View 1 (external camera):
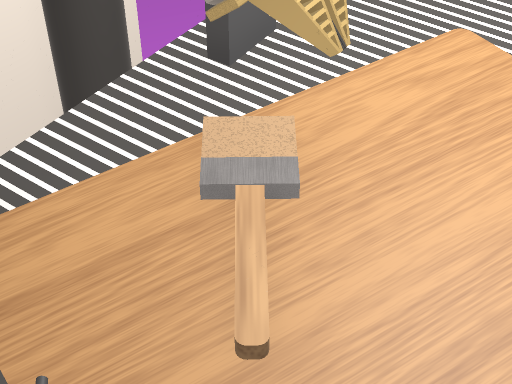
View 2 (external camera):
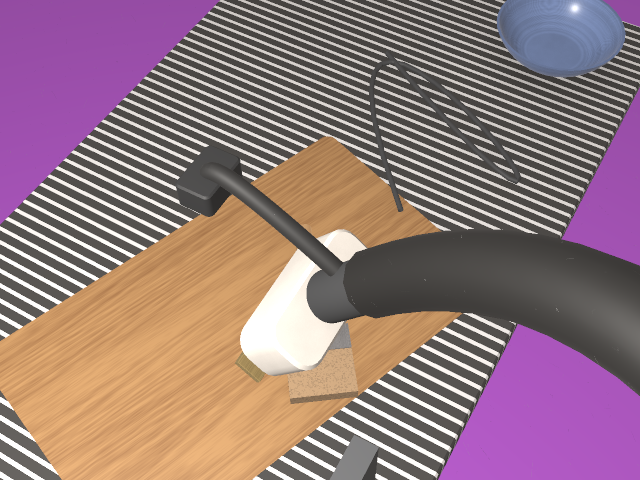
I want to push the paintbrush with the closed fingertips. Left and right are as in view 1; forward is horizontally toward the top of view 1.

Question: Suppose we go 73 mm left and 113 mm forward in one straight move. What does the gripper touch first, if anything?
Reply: The tall block
